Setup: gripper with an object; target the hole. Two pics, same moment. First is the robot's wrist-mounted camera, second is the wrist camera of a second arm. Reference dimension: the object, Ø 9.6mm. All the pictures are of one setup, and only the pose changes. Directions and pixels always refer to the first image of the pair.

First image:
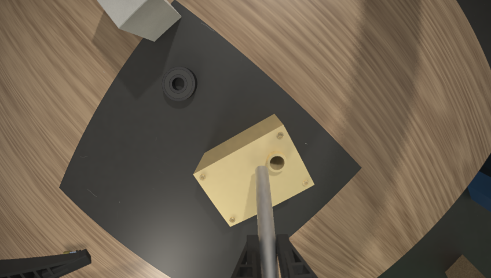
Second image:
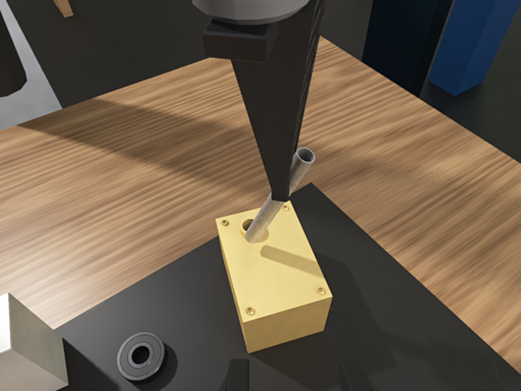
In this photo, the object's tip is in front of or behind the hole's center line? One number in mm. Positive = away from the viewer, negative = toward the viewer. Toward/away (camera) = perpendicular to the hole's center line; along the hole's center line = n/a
0.9

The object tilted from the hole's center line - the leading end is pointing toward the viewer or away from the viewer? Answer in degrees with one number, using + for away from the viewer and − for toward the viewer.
-20

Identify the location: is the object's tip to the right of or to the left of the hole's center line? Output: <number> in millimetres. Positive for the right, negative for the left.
-12.2

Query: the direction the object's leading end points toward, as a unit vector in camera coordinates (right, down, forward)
[0.00, -0.58, 0.82]

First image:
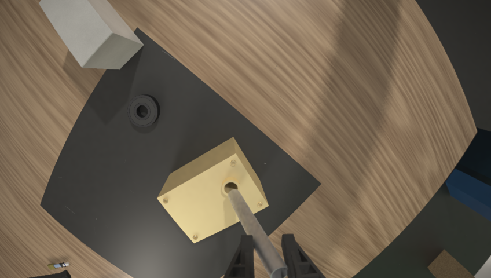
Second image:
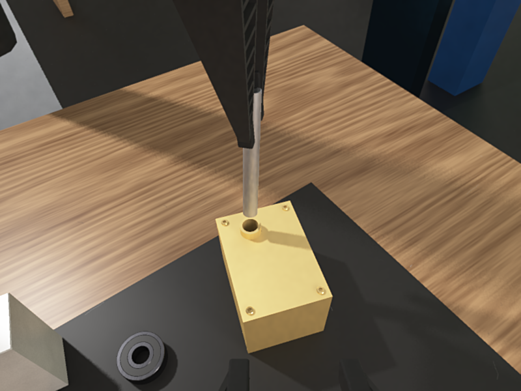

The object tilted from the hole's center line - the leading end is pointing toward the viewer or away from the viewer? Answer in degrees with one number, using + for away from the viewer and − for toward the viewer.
-1

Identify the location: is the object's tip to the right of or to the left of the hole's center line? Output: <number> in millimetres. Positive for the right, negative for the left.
1.9

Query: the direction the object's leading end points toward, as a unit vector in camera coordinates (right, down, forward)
[-0.29, -0.24, 0.93]
